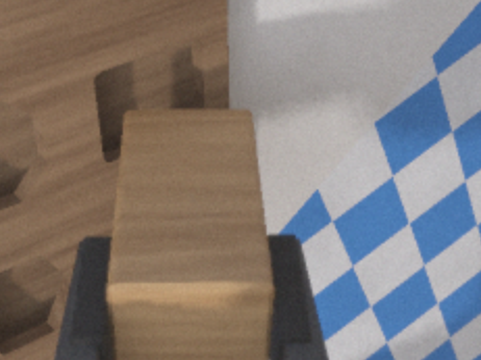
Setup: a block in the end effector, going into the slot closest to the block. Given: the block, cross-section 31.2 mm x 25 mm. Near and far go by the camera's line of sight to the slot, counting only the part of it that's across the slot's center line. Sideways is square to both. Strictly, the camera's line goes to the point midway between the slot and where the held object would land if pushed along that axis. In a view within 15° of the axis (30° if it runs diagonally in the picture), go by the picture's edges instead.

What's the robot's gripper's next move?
Tilt the block's back end 25.5° toward the top of the picture and 24.4° away from the viewer, pivoting on its tip. Shift the block 5.0 mm toward the top of the picture and 6.6 mm toward the viewer. Then guide it straight in.
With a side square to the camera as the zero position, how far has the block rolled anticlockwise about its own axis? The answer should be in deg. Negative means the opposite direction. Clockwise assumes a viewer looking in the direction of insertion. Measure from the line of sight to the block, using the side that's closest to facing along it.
0.0
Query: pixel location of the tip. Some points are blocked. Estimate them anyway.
(188, 151)
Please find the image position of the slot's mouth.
(152, 101)
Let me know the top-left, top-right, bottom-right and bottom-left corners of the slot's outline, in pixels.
(92, 74), (201, 37), (205, 124), (104, 165)
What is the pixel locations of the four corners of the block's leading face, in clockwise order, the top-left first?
(127, 111), (248, 110), (245, 188), (132, 189)
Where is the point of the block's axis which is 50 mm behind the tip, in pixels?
(190, 282)
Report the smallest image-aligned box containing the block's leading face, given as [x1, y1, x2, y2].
[127, 110, 248, 189]
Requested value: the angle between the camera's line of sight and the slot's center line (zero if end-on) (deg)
41.1°
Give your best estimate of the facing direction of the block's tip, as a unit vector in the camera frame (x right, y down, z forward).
[-0.02, -0.62, 0.78]
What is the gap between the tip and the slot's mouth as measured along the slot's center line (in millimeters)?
14.3 mm
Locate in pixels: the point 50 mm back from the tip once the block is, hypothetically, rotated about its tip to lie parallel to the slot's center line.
(322, 247)
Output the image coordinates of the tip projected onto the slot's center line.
(184, 123)
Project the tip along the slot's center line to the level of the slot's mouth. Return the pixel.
(157, 128)
